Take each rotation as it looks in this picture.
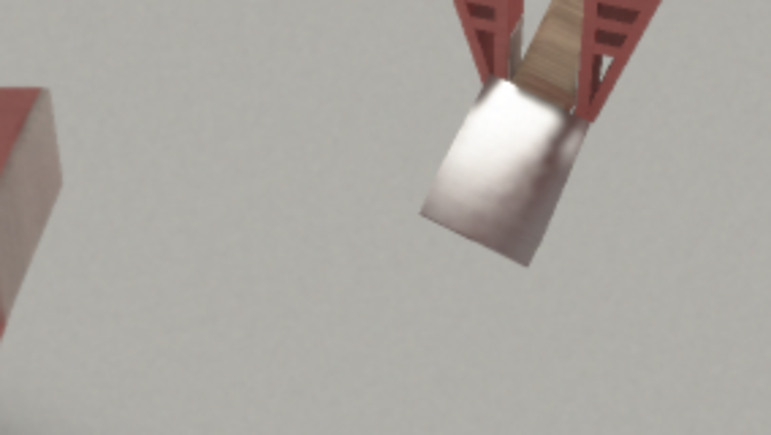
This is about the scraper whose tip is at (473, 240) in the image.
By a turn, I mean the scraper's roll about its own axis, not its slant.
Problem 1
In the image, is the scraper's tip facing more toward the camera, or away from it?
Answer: Toward
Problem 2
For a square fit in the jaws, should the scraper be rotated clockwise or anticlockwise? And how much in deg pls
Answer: 17° anticlockwise
